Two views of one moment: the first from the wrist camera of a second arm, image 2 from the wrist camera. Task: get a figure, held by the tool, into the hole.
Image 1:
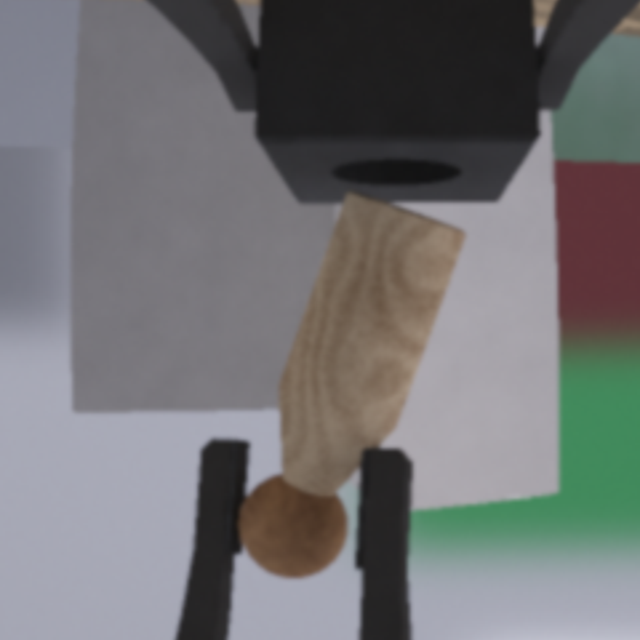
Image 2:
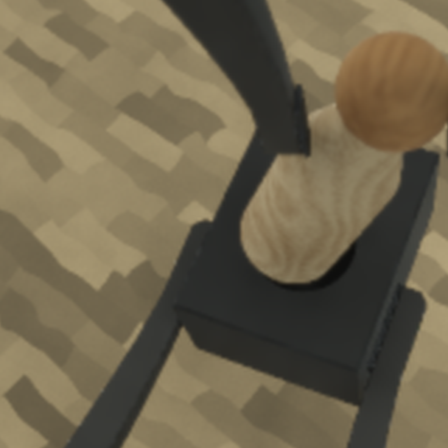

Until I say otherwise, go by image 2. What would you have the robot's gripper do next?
Swing the figure's tail end 21 degrees left and 4 degrees farther from the camera, pivoting on its leading end. Move the figure 3 mm right and 1 mm farther from the camera. Then guide it straight in.
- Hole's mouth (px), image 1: (396, 173)
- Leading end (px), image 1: (407, 211)
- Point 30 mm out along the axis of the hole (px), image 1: (396, 370)
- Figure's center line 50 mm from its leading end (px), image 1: (297, 514)
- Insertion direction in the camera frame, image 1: [0.00, -0.98, 0.20]
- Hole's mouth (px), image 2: (304, 242)
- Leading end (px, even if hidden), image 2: (289, 236)
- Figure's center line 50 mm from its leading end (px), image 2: (390, 98)
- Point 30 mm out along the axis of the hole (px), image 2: (291, 168)
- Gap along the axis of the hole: 6 mm
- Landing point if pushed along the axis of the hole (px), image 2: (291, 249)
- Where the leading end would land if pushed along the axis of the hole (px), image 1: (407, 170)
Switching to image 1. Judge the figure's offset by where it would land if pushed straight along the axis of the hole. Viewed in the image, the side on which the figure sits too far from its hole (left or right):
Right
